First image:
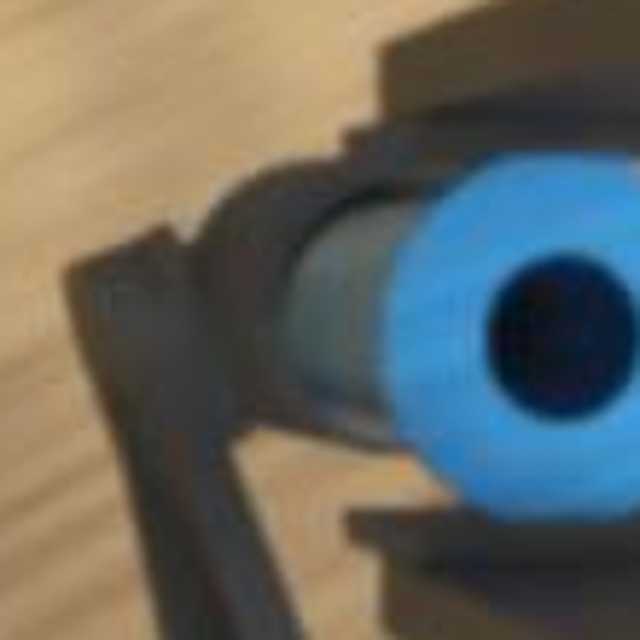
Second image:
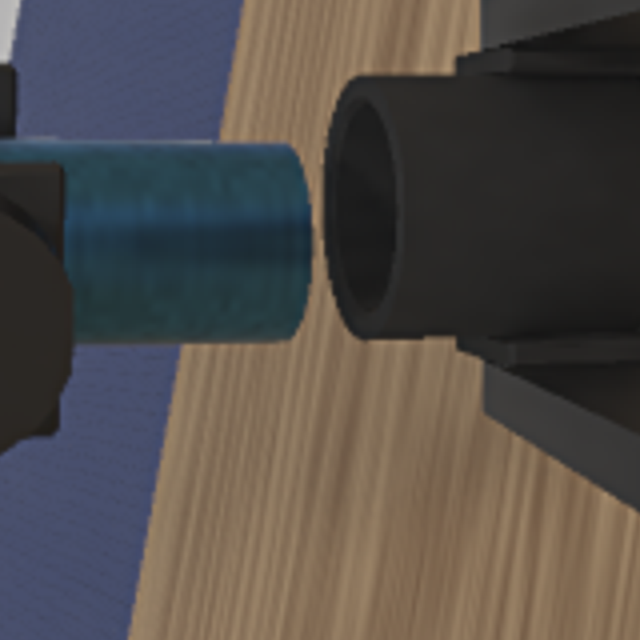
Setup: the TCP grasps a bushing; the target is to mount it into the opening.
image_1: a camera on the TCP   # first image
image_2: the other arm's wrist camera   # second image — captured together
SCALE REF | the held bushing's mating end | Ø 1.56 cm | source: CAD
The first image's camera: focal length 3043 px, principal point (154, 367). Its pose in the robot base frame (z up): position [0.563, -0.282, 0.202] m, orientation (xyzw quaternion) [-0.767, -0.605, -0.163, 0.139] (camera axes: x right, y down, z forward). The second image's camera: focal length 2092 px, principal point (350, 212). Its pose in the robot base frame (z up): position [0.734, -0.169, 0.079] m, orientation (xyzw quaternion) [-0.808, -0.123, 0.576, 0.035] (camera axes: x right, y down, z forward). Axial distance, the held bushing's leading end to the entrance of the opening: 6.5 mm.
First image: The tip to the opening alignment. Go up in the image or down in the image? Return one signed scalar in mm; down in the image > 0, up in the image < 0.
-1.3
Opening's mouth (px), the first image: (404, 303)
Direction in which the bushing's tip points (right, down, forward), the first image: [-0.24, -0.05, 0.97]
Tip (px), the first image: (400, 322)
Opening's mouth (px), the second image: (360, 208)
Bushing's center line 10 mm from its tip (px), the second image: (156, 242)
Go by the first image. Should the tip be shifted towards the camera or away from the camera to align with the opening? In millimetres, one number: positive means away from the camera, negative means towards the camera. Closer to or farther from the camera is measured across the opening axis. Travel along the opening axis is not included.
2.2
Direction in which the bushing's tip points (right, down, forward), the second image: [0.95, 0.00, 0.33]
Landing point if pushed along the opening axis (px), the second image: (361, 240)
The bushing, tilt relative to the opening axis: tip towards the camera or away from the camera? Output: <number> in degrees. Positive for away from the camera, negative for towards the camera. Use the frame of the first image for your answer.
-1.3
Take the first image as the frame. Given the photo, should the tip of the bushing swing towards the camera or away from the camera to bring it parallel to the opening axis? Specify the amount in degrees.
1.3° away
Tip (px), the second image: (282, 242)
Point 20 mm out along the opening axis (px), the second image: (109, 211)
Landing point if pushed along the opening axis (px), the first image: (371, 320)
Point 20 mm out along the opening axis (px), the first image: (502, 307)
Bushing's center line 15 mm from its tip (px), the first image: (478, 330)
